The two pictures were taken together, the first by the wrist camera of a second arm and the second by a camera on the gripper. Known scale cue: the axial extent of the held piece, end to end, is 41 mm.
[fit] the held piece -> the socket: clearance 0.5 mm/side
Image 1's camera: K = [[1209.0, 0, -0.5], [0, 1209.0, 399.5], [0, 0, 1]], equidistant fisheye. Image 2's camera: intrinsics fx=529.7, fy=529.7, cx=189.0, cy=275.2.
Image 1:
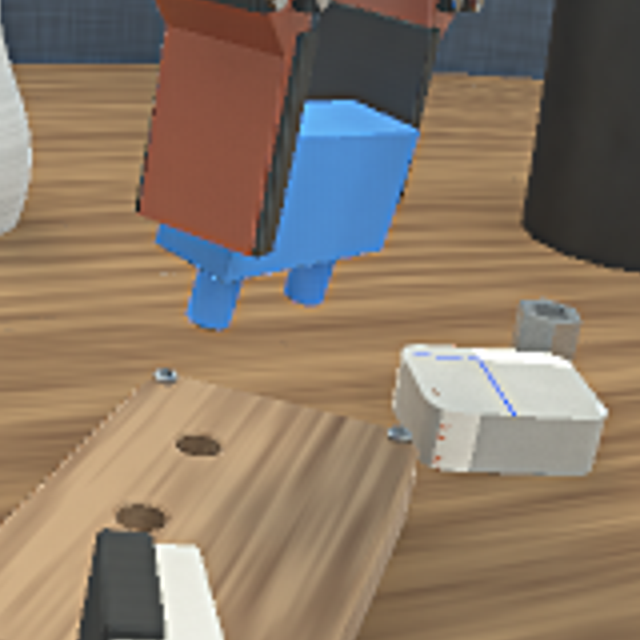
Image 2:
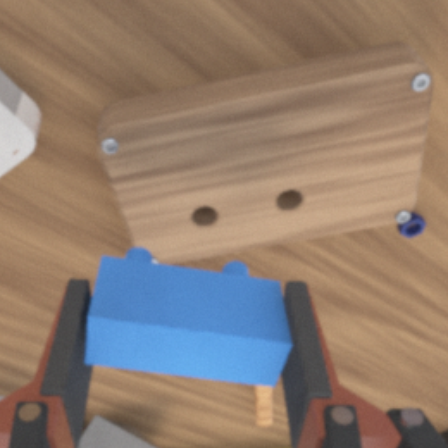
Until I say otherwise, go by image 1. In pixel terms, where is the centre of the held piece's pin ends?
[257, 308]
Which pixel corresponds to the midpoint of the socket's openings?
[171, 477]
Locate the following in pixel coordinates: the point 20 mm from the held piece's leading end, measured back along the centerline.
[284, 218]
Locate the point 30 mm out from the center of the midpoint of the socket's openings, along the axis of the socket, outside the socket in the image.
[186, 338]
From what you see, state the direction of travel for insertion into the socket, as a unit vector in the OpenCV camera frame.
[-0.02, 0.89, 0.45]
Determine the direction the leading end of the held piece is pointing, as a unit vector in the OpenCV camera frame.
[-0.18, 0.85, 0.49]
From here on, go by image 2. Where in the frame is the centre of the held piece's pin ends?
[187, 263]
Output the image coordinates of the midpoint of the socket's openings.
[246, 209]
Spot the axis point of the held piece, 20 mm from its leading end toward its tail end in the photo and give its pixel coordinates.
[187, 303]
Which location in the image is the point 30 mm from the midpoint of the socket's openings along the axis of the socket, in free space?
[259, 267]
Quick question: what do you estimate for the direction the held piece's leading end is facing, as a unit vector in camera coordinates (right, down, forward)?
[0.00, -0.61, 0.79]
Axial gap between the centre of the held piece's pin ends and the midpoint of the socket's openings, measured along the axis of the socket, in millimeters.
29.5 mm
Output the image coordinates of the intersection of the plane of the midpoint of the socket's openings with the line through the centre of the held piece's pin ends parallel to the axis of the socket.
[182, 206]
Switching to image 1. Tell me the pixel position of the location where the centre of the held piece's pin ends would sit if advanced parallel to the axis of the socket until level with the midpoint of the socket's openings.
[241, 437]
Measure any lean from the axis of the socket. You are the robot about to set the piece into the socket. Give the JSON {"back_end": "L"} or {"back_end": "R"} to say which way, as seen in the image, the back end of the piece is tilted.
{"back_end": "R"}
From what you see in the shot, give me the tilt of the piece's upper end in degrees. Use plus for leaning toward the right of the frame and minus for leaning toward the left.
10°
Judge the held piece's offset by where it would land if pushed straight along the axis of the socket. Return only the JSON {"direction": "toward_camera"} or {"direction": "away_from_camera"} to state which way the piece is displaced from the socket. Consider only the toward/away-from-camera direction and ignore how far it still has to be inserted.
{"direction": "away_from_camera"}
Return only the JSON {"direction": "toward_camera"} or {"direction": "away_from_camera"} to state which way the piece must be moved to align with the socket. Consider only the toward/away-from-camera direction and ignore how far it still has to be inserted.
{"direction": "toward_camera"}
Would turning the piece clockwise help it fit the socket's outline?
No.
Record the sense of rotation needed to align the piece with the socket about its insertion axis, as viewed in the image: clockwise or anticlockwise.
anticlockwise
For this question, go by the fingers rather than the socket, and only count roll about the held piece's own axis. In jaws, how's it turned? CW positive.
+10°
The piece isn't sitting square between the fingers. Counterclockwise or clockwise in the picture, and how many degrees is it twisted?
Clockwise, 10°
